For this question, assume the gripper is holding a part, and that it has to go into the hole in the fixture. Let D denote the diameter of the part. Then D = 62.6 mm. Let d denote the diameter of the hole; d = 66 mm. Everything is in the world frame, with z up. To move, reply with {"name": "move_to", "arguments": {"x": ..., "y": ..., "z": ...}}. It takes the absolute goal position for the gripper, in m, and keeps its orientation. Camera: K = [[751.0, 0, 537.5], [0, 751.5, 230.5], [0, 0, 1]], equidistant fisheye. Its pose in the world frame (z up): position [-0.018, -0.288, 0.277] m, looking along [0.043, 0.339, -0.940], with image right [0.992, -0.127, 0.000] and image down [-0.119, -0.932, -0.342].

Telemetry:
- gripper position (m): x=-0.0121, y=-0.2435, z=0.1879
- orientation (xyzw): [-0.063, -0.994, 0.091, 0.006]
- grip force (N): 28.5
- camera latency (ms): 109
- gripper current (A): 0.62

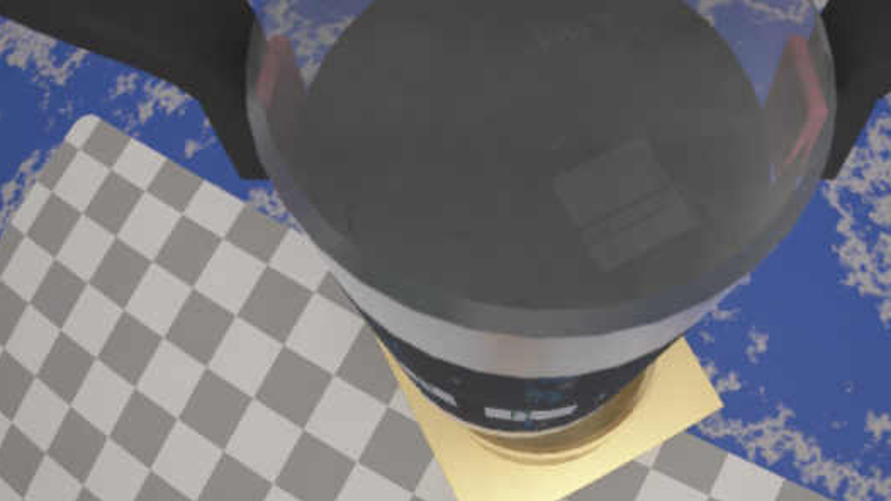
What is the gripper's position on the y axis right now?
-0.2435 m
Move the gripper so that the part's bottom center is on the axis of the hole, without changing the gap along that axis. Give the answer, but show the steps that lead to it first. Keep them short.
Now at x=-0.0121, y=-0.2435, z=0.1879
Move by x=0.0062, y=0.0009, z=0.0000
x: -0.0121 + 0.0062 = -0.0059
y: -0.2435 + 0.0009 = -0.2426
z: 0.1879 + 0.0000 = 0.1879
Answer: {"name": "move_to", "arguments": {"x": -0.0059, "y": -0.2426, "z": 0.1879}}
